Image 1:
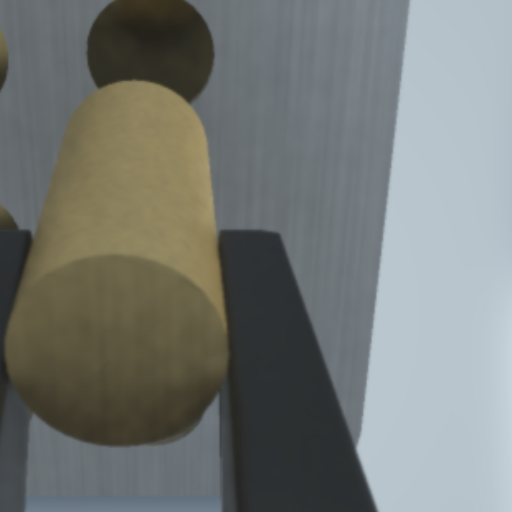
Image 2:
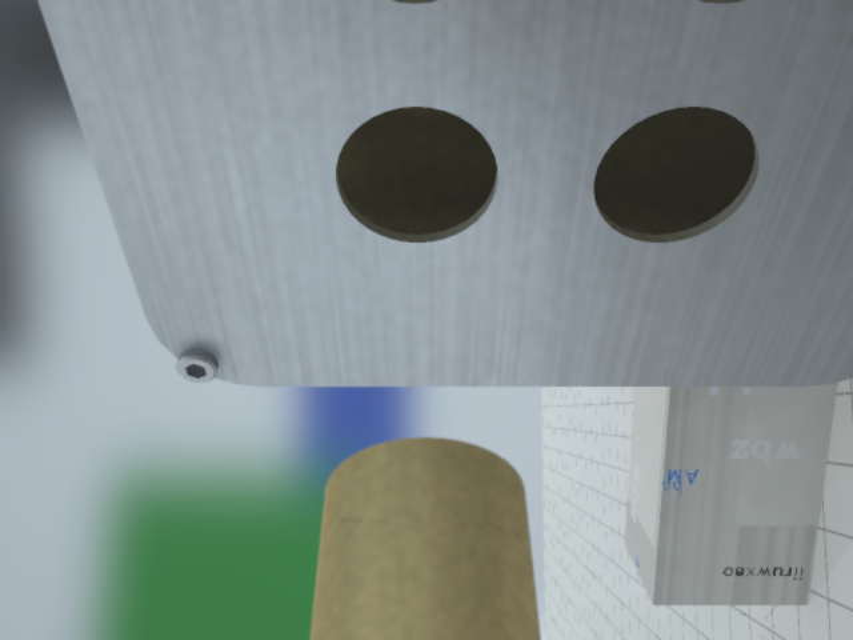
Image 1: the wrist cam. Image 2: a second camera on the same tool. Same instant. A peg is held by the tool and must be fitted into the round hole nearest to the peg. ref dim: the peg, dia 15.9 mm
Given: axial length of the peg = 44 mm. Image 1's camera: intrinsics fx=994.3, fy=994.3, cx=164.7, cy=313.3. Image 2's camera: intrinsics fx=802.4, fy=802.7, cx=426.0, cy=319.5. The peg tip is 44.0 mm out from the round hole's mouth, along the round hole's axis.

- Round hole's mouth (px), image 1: (149, 56)
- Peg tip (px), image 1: (135, 152)
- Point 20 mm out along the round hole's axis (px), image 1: (147, 93)
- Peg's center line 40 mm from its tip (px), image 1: (119, 329)
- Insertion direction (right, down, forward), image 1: [0.00, -0.47, 0.88]
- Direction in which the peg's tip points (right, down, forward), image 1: [0.00, -0.47, 0.88]
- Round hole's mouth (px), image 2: (416, 179)
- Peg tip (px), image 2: (425, 498)
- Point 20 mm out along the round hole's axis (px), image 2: (415, 293)
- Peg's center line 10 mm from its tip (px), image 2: (425, 619)
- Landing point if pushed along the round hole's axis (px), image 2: (425, 181)
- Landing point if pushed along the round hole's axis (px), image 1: (143, 54)
